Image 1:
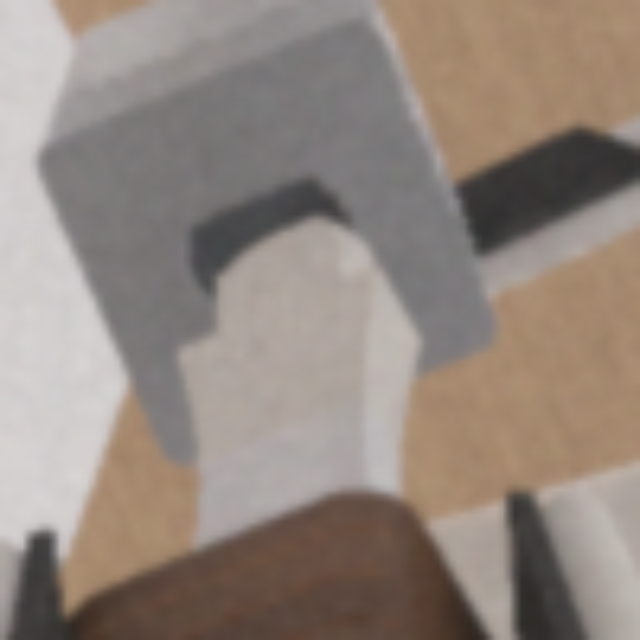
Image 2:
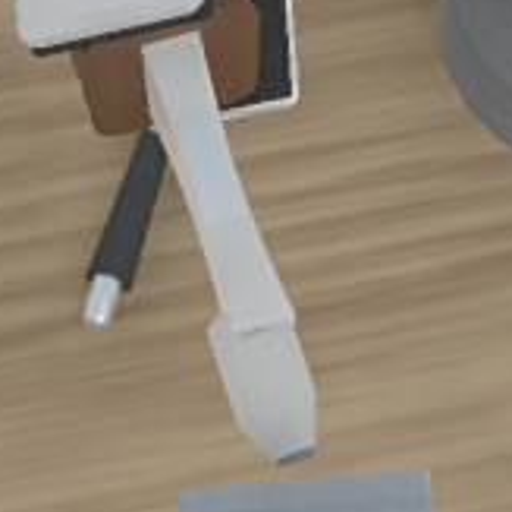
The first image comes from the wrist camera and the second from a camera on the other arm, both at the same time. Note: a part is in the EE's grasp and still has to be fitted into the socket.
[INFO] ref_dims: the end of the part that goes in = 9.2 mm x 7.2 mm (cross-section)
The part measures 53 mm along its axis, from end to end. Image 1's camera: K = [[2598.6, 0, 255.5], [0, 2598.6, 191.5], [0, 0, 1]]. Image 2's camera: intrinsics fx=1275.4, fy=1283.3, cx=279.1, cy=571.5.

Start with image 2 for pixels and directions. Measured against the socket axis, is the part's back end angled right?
No

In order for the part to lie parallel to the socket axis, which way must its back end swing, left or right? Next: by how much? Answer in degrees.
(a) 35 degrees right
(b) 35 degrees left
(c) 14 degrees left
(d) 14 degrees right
d

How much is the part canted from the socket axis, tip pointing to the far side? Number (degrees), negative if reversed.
-7

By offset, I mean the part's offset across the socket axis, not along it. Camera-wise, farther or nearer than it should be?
Nearer

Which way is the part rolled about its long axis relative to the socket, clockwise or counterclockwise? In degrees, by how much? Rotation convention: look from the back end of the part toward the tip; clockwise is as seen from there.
Counterclockwise, 5 degrees
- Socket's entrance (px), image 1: (268,247)
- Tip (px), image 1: (298,248)
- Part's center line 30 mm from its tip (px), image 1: (300,559)
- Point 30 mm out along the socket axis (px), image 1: (275,407)
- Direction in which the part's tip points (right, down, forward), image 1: [0.01, -0.48, 0.88]
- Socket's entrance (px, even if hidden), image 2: (303,488)
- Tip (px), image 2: (300,455)
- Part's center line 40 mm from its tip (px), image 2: (170,65)
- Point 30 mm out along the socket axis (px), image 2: (276,166)
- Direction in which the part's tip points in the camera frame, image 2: [0.31, 0.94, -0.13]
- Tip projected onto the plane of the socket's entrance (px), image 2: (303,487)
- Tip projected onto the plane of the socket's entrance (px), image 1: (297,235)
